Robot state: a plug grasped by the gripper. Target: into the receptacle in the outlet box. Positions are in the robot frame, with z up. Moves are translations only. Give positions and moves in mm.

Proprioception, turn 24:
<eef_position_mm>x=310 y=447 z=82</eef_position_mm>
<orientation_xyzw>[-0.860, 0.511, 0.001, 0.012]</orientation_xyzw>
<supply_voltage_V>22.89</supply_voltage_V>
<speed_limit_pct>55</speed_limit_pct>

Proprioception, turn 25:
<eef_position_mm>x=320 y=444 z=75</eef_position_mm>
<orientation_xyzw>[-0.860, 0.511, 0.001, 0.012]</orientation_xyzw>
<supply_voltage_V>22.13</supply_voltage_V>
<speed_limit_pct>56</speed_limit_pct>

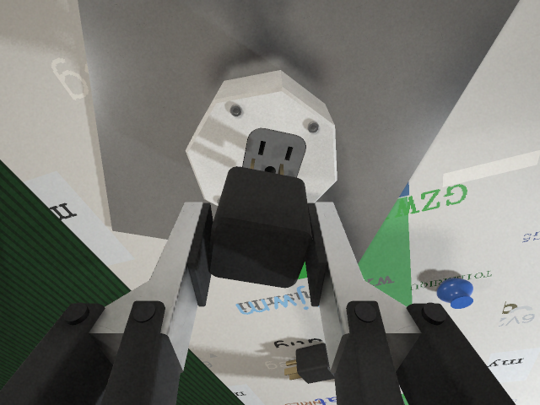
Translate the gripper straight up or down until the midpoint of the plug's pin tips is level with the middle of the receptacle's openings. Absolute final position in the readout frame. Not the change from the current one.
x=320 y=444 z=67
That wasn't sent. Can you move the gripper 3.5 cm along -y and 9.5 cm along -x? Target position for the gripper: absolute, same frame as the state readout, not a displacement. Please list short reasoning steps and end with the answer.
Now at x=320 y=444 z=75
Move by x=-95 y=-35 z=0
x: 320 - 95 = 225
y: 444 - 35 = 409
z: 75 + 0 = 75
So: x=225 y=409 z=75
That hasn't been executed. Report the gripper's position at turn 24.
x=310 y=447 z=82
